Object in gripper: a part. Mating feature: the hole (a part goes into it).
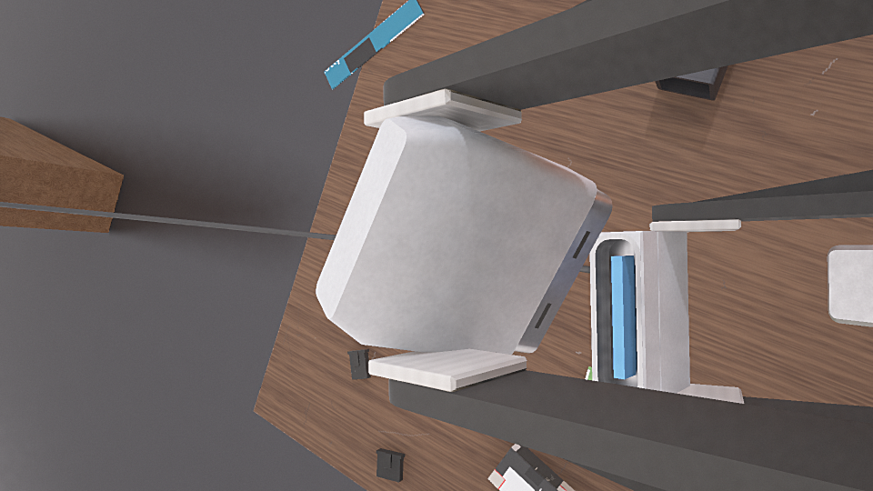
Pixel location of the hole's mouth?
(616, 317)
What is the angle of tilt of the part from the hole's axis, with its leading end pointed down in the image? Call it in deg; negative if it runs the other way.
15
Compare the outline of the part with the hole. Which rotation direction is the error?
Clockwise
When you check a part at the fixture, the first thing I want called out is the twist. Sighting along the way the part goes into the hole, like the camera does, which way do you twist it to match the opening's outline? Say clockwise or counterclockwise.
counterclockwise
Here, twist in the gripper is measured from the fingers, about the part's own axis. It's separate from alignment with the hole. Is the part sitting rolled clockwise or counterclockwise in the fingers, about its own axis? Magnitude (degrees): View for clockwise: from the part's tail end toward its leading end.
Clockwise, 28°
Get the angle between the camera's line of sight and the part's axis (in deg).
45°
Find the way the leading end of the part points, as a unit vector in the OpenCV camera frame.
[0.82, 0.21, 0.54]
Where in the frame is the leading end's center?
(560, 273)
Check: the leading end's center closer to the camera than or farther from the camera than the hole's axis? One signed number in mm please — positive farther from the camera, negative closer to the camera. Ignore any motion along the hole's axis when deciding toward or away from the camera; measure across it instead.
-2.3
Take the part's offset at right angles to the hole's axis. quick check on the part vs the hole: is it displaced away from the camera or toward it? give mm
toward the camera, 2.3 mm
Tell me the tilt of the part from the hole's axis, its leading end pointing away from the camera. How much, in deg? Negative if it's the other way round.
-10
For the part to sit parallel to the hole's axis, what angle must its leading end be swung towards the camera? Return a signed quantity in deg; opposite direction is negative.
-10
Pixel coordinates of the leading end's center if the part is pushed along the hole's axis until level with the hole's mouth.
(617, 268)
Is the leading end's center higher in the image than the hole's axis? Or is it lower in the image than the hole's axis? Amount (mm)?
Higher, 9.6 mm
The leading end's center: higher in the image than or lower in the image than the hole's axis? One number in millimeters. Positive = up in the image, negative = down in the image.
9.6
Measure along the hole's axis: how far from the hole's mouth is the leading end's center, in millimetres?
21.5 mm
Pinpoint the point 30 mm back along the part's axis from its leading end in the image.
(413, 234)
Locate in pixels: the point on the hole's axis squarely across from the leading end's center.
(558, 330)
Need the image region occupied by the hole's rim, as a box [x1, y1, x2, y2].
[595, 239, 637, 396]
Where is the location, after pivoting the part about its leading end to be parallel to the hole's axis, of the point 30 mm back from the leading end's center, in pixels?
(439, 283)
